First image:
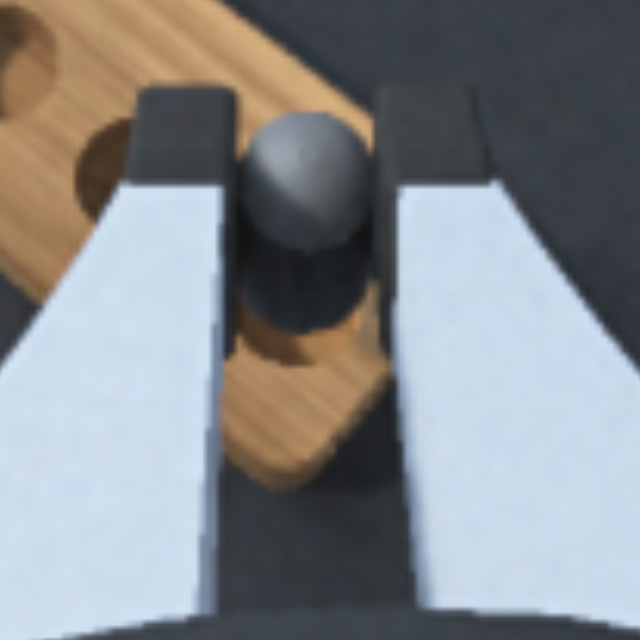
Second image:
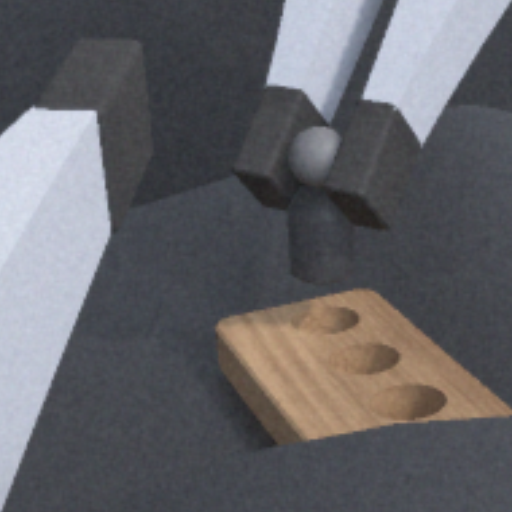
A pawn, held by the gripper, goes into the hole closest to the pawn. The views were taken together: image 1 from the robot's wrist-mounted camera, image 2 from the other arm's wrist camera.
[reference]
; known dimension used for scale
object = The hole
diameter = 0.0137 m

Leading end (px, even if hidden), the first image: (303, 270)
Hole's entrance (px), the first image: (295, 300)
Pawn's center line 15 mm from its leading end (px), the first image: (306, 216)
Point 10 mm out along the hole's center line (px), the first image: (303, 270)
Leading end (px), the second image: (322, 271)
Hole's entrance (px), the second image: (325, 320)
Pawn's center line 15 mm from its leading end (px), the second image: (320, 200)
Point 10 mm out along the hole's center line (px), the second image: (321, 274)
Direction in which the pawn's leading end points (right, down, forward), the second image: [-0.01, 0.97, 0.23]
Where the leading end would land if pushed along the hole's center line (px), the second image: (326, 319)
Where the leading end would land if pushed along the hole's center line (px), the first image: (295, 302)
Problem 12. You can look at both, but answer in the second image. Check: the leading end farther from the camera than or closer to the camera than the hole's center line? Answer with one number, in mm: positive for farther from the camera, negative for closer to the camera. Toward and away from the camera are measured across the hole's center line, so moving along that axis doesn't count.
0
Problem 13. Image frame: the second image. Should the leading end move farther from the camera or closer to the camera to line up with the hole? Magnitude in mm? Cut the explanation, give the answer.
0 mm
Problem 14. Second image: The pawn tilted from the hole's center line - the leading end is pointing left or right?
Left
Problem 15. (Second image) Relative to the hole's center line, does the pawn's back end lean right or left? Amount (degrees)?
3 degrees right
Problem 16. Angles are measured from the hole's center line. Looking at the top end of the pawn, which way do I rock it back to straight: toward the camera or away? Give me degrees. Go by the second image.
Away from the camera, 2°
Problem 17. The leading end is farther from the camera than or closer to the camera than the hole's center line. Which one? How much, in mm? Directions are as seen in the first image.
0 mm
